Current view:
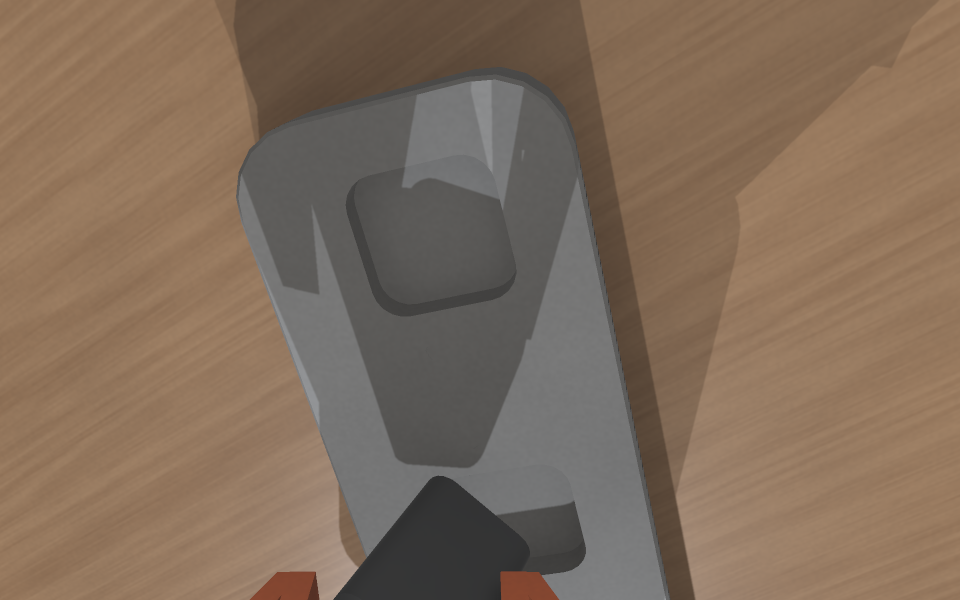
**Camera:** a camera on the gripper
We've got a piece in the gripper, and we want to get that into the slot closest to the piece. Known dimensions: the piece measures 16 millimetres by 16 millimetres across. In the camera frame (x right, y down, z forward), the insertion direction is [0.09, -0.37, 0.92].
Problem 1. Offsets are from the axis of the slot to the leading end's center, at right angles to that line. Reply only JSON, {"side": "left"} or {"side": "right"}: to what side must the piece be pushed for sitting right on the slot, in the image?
{"side": "right"}
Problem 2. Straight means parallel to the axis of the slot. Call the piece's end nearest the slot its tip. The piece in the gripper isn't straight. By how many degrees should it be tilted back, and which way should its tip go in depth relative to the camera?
6°, tip away from the camera
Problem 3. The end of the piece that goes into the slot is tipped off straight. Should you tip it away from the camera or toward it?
away
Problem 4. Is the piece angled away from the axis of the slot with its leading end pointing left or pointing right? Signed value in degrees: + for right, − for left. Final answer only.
19
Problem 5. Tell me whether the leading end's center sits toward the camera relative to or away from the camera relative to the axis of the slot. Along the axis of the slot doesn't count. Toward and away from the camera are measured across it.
toward
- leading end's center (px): (461, 536)
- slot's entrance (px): (513, 525)
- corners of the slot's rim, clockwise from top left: (432, 481), (564, 460), (591, 568), (466, 585)
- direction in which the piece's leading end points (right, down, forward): [0.42, -0.41, 0.81]
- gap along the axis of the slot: 7.3 mm
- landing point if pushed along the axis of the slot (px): (467, 502)
